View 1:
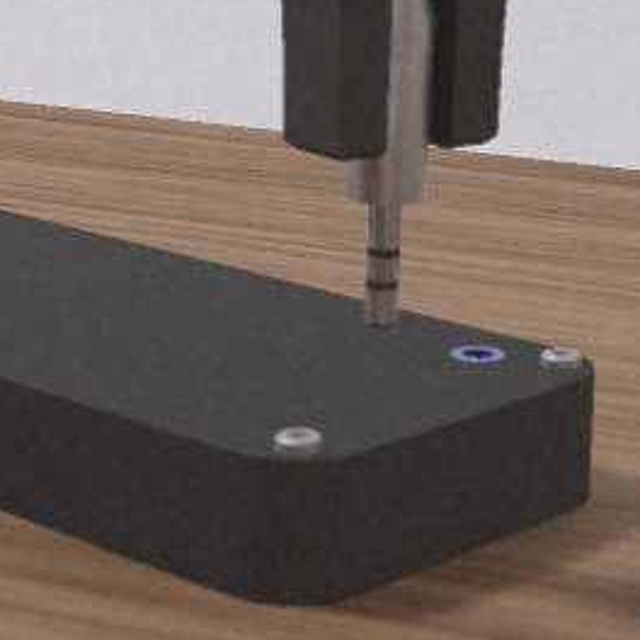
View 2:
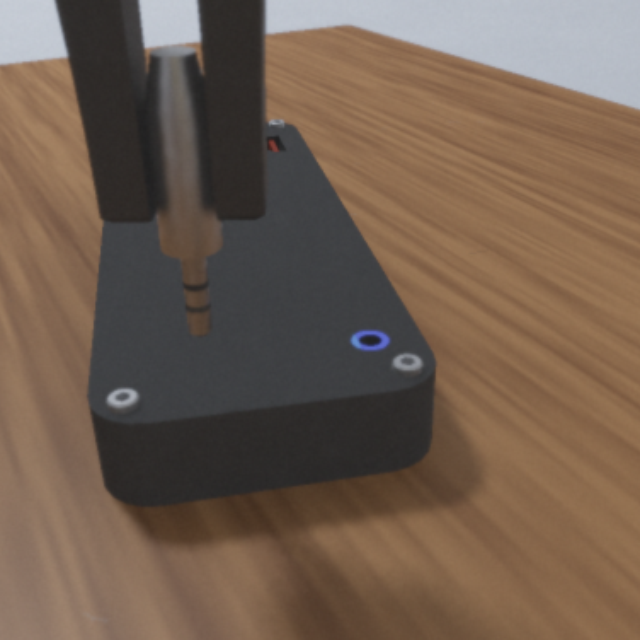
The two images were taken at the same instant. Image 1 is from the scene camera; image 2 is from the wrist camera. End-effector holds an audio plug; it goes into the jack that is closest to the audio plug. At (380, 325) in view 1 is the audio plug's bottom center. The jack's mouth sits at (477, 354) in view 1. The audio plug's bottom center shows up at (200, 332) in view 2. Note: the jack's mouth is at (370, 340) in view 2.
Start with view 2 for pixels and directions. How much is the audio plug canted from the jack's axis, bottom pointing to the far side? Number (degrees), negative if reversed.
1
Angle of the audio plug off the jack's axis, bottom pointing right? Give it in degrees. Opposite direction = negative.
0
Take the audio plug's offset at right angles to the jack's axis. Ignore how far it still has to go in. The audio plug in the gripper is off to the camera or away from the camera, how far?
To the camera, 13.4 mm.
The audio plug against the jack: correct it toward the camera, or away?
away
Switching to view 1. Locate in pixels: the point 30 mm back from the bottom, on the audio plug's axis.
(392, 46)
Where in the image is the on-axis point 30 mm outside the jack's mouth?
(485, 105)
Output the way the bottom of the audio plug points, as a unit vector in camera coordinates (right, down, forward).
[-0.05, 0.98, 0.19]
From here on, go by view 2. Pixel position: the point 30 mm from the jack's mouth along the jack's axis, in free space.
(372, 168)
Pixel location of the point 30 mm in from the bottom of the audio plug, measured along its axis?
(180, 131)
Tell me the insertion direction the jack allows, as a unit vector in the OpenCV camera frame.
[0.02, 0.88, 0.48]
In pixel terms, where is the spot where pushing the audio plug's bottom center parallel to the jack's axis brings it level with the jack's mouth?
(207, 393)
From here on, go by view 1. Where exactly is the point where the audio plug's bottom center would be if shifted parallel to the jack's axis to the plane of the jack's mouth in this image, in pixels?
(377, 421)
